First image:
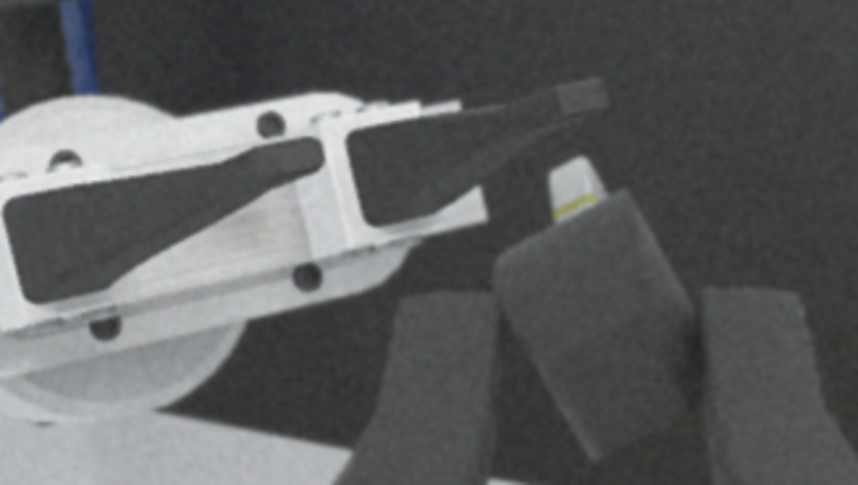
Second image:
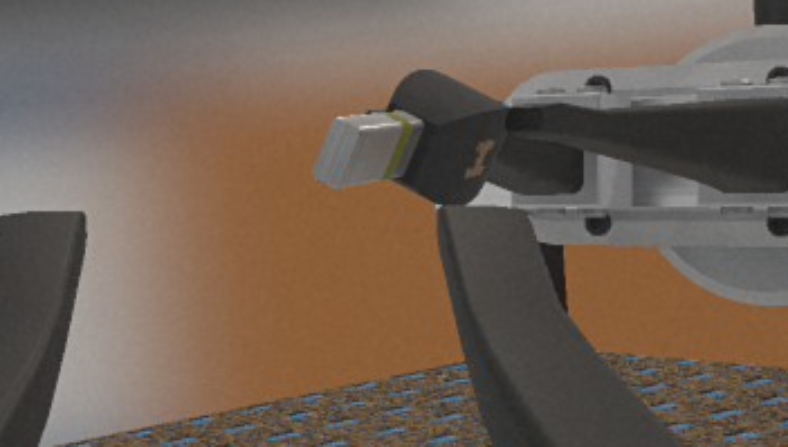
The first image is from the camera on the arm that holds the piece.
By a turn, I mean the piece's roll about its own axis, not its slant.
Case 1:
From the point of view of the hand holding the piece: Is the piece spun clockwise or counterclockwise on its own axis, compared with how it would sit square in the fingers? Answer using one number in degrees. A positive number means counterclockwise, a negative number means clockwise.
27

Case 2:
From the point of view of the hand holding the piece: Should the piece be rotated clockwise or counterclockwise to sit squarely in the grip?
clockwise
